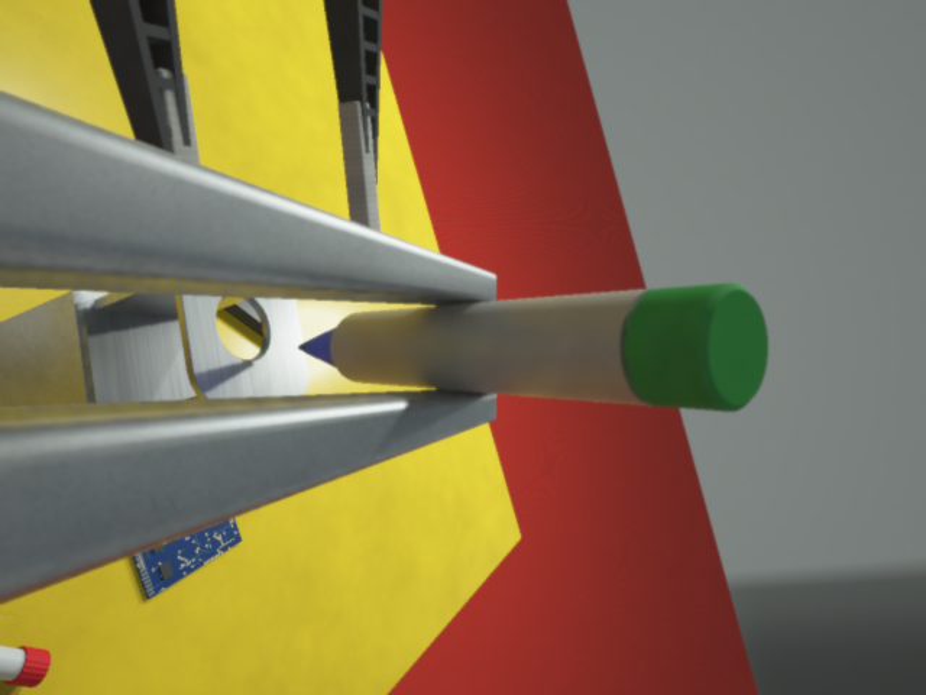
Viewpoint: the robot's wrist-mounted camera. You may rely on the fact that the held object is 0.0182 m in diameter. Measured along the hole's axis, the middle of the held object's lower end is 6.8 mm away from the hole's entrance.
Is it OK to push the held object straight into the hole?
No. Tilt the held object's back end 6.6° toward the top of the picture and 25.6° away from the viewer, pivoting on its leading end. Move the held object 11 mm toward the top of the picture and 11 mm toward the viewer. Then push it straight in.
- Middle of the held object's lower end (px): x=300, y=347
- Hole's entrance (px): x=244, y=326
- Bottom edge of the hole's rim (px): x=255, y=357
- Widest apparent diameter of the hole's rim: 67 px
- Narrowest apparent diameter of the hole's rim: 47 px
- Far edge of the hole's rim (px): x=266, y=319
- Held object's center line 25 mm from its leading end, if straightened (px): x=368, y=326
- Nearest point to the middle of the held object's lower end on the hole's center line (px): x=262, y=320
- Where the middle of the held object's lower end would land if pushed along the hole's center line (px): x=282, y=352
